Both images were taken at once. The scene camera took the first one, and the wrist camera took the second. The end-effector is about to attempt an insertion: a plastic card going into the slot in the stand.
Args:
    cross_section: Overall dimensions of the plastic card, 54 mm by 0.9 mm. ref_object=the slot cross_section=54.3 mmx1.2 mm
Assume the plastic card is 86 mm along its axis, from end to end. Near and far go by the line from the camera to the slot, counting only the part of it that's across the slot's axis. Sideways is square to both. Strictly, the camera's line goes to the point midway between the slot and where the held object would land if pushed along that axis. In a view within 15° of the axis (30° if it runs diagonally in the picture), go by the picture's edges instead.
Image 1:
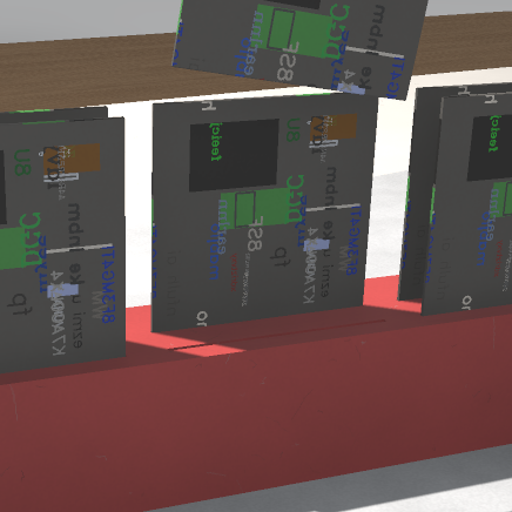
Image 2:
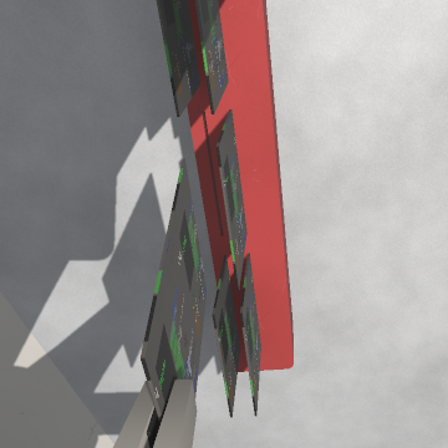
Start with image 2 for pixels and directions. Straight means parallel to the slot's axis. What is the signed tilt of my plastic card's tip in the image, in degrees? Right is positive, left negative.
-5°
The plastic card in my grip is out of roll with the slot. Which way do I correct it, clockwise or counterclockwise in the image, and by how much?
Counterclockwise, by 3°.
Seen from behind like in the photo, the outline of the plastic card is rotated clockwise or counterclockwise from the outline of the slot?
clockwise
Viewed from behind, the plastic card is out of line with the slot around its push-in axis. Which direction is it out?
Clockwise
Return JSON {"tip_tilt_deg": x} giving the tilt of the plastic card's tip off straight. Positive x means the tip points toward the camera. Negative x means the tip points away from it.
{"tip_tilt_deg": 8}
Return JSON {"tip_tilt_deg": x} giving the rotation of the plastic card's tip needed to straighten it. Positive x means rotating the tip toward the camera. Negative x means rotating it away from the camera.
{"tip_tilt_deg": -8}
